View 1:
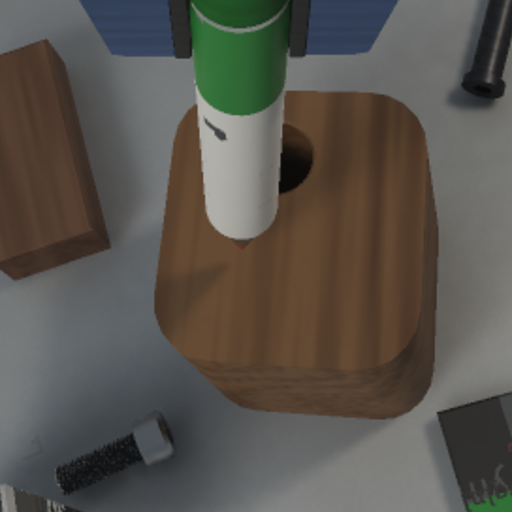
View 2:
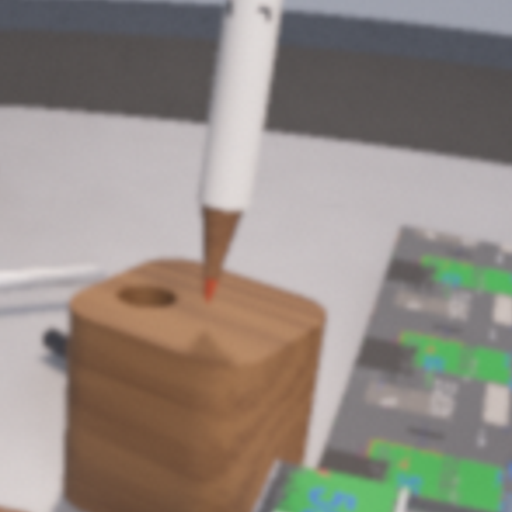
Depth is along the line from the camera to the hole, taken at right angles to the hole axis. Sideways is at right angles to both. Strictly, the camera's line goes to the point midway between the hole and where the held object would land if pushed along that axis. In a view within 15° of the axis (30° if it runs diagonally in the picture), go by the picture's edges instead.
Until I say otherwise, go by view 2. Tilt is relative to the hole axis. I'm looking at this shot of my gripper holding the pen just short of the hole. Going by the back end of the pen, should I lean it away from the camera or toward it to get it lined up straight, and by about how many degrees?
Toward the camera, 9°
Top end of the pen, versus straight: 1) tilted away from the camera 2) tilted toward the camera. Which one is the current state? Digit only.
1
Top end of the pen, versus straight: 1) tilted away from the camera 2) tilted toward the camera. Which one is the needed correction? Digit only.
2
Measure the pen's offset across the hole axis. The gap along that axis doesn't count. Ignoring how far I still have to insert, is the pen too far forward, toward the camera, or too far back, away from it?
It's too far forward.
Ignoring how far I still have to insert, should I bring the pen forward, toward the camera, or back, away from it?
I should bring it back.
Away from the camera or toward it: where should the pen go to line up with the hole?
Away from it
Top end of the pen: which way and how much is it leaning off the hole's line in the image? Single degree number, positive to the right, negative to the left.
4°
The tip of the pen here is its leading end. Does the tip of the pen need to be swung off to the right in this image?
Yes.
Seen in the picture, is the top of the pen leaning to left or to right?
right
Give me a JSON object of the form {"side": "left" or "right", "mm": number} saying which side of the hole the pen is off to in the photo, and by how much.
{"side": "right", "mm": 12.9}
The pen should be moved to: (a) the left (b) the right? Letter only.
a
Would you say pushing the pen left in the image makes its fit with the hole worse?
No
